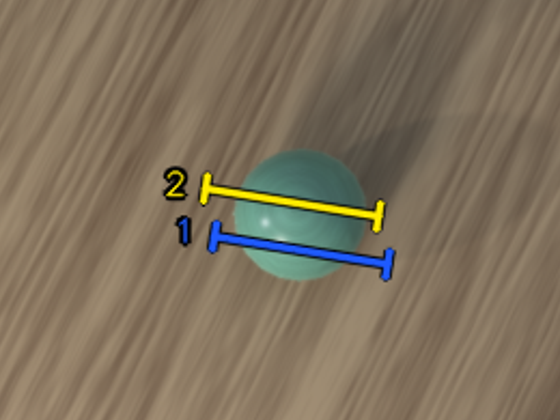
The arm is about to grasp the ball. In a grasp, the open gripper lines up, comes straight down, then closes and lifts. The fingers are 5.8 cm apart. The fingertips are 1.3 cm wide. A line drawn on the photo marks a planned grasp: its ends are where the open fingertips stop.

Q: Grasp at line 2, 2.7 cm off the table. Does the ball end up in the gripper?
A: Yes.
